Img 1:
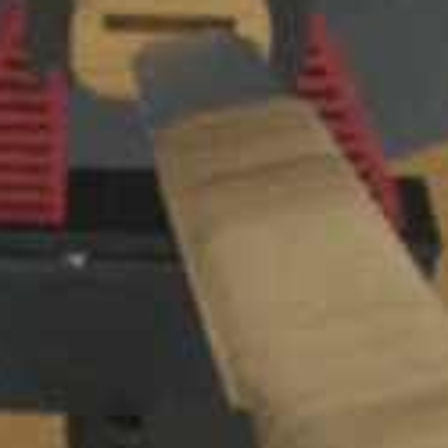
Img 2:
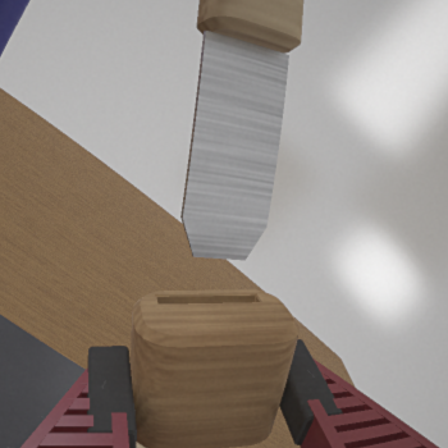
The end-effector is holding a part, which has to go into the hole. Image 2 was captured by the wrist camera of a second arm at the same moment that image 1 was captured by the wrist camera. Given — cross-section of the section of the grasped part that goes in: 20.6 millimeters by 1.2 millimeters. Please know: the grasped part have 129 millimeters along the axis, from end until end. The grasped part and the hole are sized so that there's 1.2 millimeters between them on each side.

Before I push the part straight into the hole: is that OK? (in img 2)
No. Swing the part's rear end 3° left and 11° toward the camera, pivoting on its leading end. Twist it 10° clockwise, as seen from its rear end. Move the part 1 mm left and 3 mm toward the camera. Then slide it straight in.
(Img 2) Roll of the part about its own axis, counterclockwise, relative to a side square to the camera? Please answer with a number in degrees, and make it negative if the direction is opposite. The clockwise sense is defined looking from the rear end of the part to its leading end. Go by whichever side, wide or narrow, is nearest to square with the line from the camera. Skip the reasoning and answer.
+28
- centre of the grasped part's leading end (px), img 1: [183, 36]
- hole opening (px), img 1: [169, 25]
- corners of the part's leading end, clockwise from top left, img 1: [145, 41], [220, 28], [220, 31], [146, 45]
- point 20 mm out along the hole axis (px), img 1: [172, 82]
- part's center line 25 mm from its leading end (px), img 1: [209, 90]
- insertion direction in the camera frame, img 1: [-0.03, -0.57, 0.82]
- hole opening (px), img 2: [209, 298]
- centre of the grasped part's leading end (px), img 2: [219, 258]
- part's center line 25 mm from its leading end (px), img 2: [237, 143]
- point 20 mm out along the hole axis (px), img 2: [218, 210]
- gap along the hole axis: 9 mm
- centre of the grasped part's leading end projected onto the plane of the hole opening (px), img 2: [215, 293]
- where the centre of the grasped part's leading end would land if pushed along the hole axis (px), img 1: [181, 13]
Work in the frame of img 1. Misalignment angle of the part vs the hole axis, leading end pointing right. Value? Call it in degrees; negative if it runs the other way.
-7
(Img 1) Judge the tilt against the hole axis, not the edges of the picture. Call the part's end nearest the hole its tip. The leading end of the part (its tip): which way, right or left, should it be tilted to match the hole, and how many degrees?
Right, 7°
